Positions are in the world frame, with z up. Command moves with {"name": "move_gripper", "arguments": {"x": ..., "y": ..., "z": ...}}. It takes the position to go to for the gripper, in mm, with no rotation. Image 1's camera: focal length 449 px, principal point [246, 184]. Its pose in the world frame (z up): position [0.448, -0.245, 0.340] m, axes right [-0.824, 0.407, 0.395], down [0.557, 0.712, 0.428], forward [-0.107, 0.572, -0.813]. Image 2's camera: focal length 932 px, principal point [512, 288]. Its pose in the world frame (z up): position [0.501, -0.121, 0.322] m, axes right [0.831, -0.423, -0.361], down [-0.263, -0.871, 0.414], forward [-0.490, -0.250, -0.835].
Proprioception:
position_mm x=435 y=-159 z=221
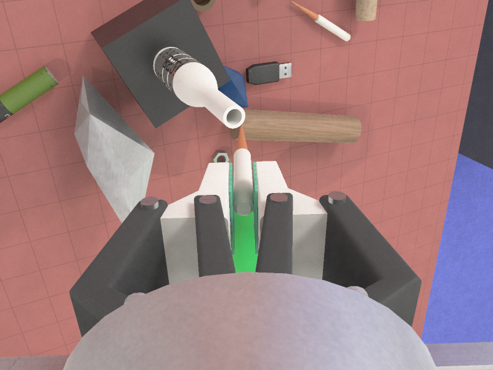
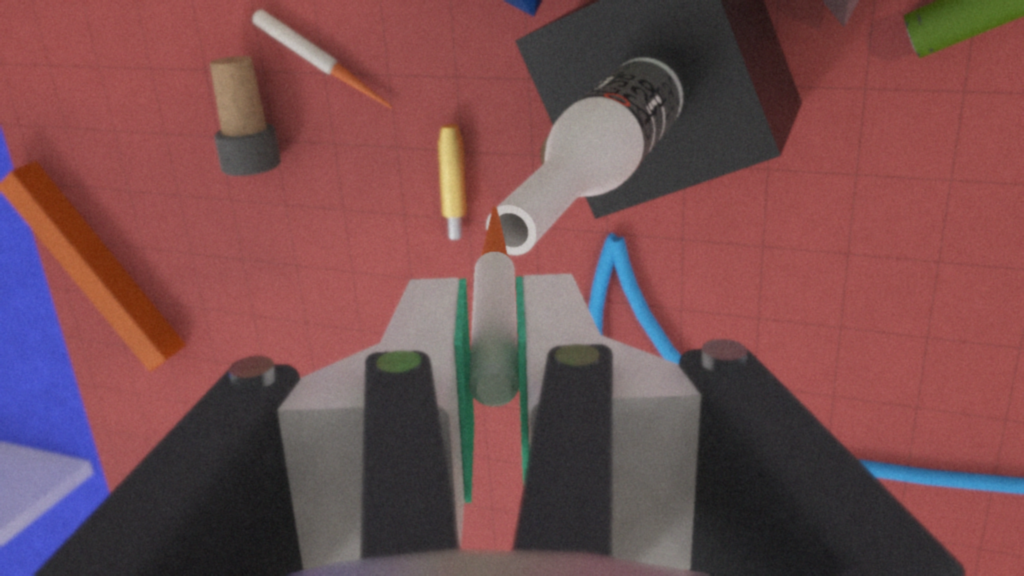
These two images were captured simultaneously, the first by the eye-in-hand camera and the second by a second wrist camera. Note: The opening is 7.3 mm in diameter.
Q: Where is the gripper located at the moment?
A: x=435 y=-159 z=221
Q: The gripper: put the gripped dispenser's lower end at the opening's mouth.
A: {"name": "move_gripper", "arguments": {"x": 435, "y": -164, "z": 220}}
